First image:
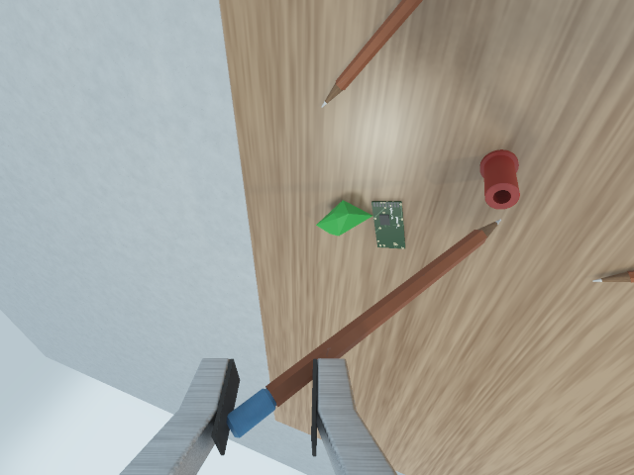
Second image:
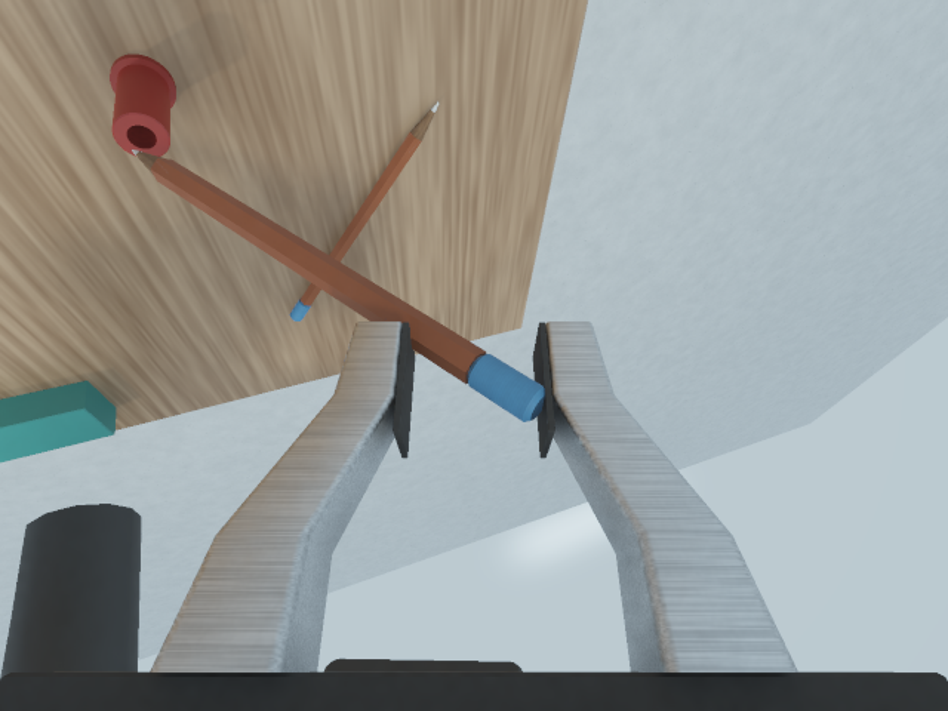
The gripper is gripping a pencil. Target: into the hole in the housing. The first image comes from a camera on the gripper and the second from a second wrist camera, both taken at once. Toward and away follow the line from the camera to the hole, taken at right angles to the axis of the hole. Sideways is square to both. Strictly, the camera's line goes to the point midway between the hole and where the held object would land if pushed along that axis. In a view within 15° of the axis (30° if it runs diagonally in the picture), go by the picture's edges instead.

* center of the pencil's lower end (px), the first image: (500, 219)
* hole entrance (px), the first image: (502, 197)
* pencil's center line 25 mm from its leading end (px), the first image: (468, 244)
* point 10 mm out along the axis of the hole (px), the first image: (503, 208)
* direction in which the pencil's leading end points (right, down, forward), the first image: [0.79, -0.45, 0.43]
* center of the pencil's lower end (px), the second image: (133, 150)
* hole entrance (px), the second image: (141, 137)
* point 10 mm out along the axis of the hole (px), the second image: (141, 155)
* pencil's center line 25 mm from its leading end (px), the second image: (180, 180)
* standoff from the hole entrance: 14.0 mm
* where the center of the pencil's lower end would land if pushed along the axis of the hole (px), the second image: (134, 124)
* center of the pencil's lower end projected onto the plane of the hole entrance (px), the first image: (499, 203)

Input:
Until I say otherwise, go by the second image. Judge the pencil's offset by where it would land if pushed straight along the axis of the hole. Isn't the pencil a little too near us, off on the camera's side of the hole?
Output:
Yes

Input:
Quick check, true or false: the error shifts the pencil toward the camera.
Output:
True

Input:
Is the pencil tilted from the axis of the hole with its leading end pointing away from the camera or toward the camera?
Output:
away

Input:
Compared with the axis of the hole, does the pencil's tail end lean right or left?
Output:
right
